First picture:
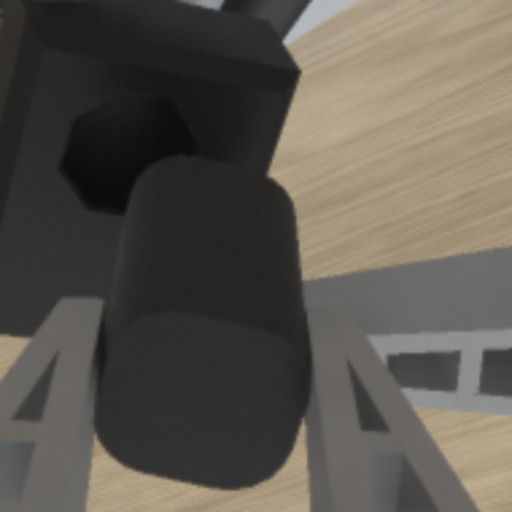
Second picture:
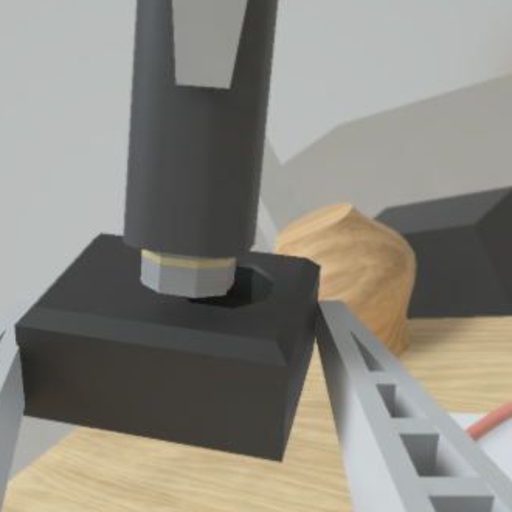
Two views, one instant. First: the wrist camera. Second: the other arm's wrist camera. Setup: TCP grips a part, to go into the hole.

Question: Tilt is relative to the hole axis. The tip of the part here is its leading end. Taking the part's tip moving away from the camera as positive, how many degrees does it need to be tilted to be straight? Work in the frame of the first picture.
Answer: -8°
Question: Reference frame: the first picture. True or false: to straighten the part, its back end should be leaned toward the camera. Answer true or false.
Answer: false
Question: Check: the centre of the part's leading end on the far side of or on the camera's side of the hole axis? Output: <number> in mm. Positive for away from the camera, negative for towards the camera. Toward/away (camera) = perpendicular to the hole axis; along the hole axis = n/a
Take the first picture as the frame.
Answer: 7.1
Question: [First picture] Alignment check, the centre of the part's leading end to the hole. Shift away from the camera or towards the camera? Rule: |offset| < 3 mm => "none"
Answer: towards
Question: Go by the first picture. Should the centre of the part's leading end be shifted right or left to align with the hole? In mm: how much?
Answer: left, 5.2 mm
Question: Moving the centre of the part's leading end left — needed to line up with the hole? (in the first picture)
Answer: yes
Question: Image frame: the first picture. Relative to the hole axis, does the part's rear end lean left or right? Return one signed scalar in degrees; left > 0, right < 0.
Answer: 10
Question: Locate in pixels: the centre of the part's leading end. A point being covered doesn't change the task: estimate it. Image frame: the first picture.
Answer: x=207, y=210
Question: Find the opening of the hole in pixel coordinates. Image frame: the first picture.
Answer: x=130, y=155
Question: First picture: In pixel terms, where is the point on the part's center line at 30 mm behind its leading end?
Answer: x=203, y=362
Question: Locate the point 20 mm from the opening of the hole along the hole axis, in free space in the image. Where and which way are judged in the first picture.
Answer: x=166, y=256
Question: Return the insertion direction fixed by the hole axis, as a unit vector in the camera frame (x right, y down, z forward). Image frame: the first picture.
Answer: [-0.21, -0.52, 0.83]
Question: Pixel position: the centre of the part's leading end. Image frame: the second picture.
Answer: x=187, y=285
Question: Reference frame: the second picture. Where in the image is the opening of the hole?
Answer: x=224, y=282
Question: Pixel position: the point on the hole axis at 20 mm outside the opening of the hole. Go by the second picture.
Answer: x=228, y=138
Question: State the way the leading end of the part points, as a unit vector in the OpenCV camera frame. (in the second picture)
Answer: [-0.07, 0.97, 0.25]
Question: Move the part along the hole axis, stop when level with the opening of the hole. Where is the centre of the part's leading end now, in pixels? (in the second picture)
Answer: x=187, y=308
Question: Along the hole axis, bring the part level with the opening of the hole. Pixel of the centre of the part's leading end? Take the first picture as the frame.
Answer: x=201, y=194
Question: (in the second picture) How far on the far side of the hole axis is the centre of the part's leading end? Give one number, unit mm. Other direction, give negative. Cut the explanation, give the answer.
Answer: -7.3
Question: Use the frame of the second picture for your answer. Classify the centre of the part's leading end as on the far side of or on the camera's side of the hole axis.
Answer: camera's side
